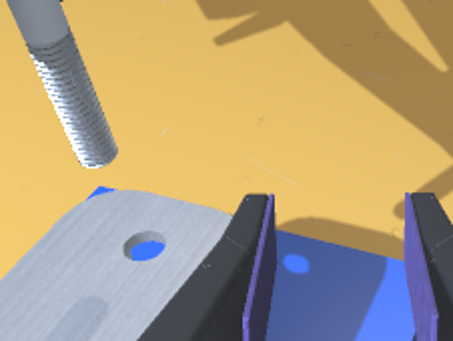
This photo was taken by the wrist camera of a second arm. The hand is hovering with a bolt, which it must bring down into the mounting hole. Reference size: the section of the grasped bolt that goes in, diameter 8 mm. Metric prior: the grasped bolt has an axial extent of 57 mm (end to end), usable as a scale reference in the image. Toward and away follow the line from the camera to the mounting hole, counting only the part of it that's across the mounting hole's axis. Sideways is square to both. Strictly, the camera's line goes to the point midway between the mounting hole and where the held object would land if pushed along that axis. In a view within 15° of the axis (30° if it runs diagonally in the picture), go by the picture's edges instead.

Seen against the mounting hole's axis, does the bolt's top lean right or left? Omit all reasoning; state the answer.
left

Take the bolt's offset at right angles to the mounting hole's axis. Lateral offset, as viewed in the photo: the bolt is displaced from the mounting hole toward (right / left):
Left

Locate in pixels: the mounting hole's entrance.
(144, 245)

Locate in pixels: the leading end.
(98, 155)

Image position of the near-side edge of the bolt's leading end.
(102, 167)

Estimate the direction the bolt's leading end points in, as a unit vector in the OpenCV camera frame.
[0.08, 0.72, 0.69]

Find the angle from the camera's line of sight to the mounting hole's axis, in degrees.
48°

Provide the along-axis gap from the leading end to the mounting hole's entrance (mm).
27.4 mm

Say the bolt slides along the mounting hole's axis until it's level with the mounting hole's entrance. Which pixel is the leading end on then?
(128, 254)
